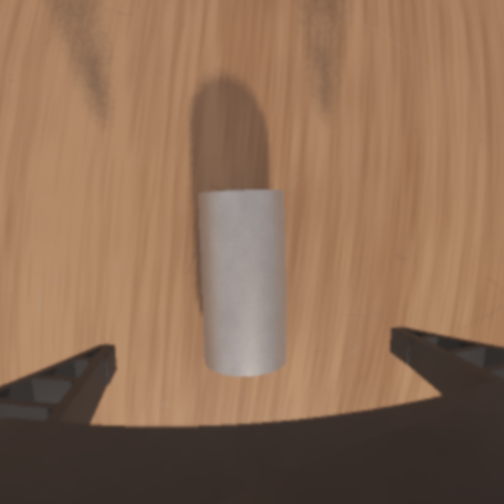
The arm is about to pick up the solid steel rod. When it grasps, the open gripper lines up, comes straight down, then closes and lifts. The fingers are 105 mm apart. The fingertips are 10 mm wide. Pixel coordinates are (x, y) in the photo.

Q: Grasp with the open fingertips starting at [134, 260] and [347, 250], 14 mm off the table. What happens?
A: It's held firmly, and lifts cleanly.
